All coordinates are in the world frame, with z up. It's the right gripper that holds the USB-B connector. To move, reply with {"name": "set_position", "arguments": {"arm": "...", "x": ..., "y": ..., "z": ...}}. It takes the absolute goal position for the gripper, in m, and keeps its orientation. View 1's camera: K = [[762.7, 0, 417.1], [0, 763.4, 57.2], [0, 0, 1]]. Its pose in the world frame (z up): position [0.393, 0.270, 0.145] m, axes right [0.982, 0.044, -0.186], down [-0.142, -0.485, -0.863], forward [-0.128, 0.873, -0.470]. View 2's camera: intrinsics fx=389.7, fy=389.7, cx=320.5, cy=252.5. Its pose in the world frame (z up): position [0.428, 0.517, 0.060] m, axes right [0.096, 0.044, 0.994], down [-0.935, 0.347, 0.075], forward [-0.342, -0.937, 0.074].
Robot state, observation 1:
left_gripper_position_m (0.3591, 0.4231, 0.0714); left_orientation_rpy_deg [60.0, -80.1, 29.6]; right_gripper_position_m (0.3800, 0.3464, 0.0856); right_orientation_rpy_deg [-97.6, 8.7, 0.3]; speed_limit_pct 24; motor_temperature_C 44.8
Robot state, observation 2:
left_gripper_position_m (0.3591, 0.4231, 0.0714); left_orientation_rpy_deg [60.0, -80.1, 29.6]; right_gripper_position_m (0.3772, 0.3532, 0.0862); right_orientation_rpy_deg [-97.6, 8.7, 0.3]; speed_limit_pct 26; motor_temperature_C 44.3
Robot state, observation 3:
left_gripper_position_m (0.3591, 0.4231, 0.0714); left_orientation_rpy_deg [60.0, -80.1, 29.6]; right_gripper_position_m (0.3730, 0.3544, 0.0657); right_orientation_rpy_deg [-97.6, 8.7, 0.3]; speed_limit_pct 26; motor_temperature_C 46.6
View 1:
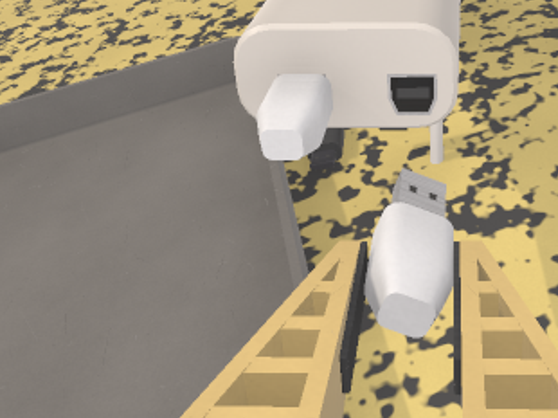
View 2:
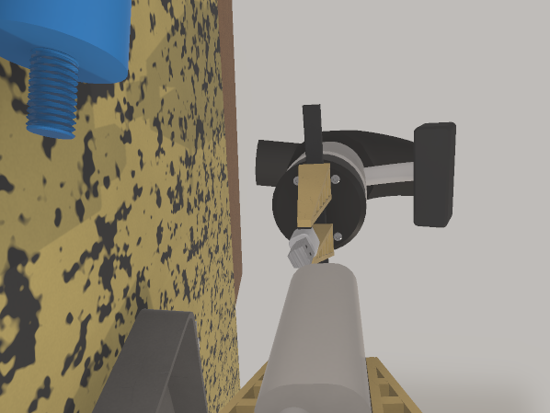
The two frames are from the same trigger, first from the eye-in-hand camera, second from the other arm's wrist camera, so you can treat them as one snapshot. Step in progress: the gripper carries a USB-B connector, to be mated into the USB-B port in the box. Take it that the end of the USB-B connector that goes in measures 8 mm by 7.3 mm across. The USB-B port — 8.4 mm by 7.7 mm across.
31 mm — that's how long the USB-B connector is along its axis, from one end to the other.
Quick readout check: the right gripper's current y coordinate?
0.3544
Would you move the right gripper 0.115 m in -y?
{"name": "set_position", "arguments": {"arm": "right", "x": 0.3730, "y": 0.2394, "z": 0.0657}}
